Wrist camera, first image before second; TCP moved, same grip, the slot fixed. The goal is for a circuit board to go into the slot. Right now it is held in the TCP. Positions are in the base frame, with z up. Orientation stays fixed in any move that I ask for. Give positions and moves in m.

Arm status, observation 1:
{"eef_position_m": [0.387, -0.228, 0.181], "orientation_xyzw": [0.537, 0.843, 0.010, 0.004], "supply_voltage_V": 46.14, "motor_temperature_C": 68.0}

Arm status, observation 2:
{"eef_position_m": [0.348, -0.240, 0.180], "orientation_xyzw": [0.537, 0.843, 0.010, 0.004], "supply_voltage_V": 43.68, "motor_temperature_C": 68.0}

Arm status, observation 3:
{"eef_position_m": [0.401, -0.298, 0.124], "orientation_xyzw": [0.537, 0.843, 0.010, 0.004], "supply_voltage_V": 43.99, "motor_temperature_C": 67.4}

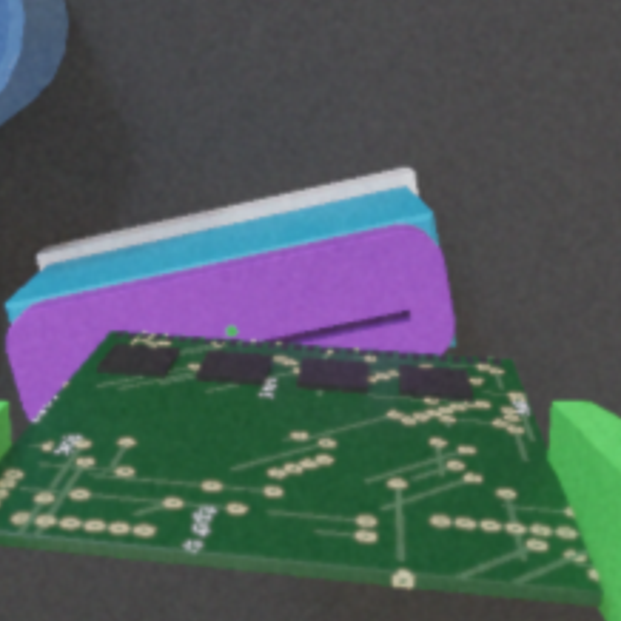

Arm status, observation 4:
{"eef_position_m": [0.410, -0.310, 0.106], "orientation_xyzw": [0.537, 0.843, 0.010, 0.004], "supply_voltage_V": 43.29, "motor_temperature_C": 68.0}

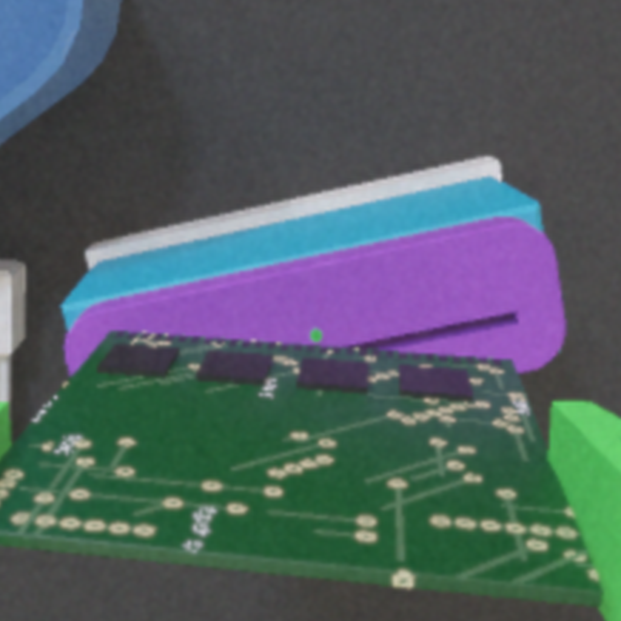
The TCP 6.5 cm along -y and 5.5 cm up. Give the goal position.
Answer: [0.410, -0.375, 0.161]
